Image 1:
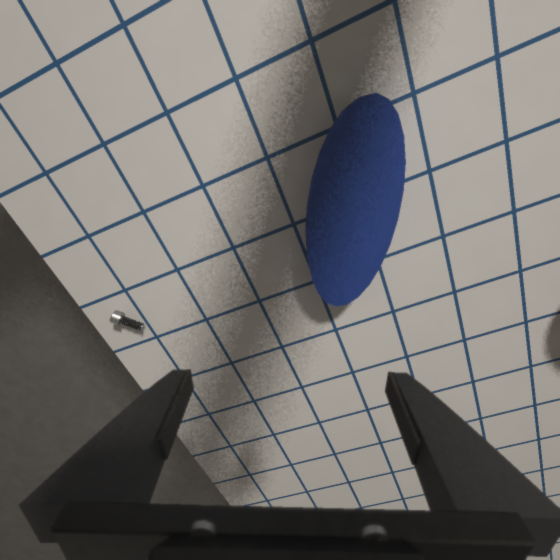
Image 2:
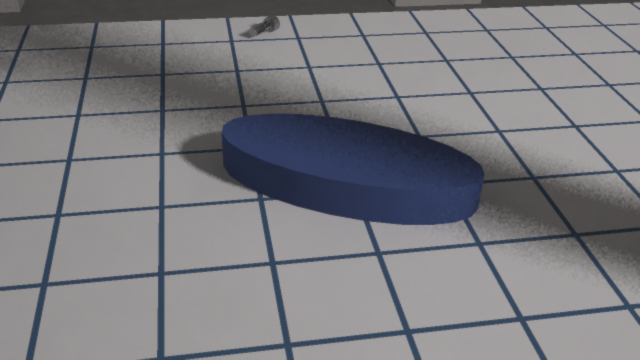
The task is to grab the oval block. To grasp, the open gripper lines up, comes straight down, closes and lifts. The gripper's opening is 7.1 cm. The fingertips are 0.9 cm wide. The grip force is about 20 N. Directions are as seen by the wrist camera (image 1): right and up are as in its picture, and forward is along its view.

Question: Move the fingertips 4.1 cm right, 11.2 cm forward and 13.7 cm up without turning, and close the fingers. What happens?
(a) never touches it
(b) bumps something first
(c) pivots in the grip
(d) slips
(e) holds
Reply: b
